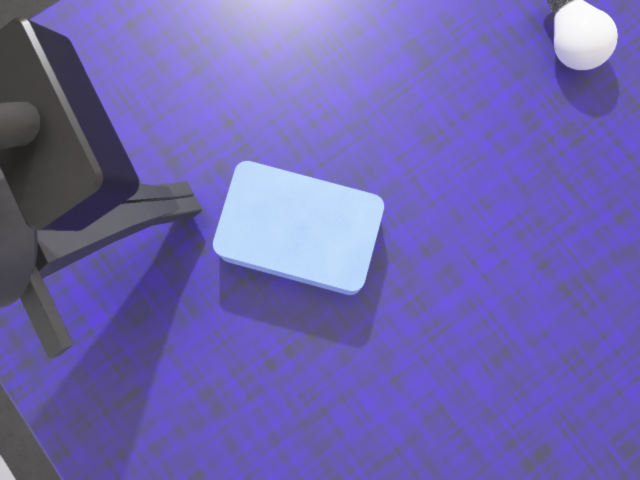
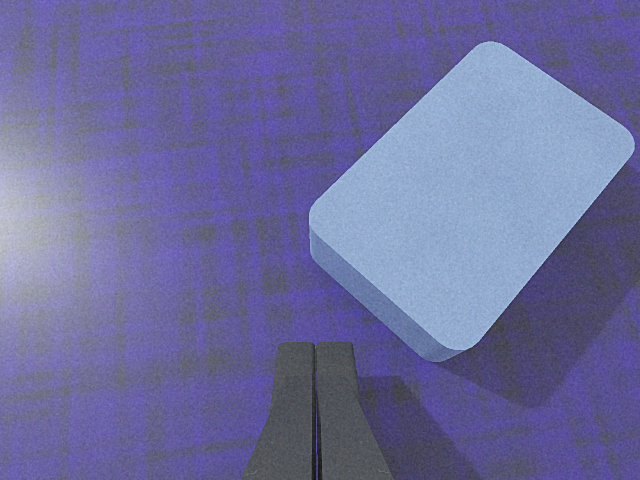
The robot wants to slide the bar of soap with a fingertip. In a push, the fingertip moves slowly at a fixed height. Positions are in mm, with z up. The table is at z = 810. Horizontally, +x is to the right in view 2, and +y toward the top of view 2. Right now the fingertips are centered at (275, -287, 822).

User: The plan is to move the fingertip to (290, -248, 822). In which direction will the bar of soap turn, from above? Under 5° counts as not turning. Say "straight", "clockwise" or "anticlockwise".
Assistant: clockwise
